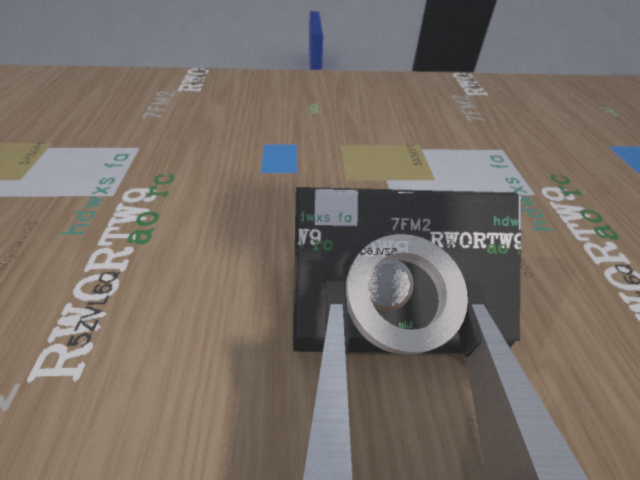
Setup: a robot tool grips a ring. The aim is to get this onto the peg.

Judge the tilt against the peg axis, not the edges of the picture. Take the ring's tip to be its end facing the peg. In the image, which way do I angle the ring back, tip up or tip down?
Tip up

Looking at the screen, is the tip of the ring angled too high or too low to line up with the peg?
Too low

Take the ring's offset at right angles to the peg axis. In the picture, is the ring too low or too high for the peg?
It's too low in the picture.
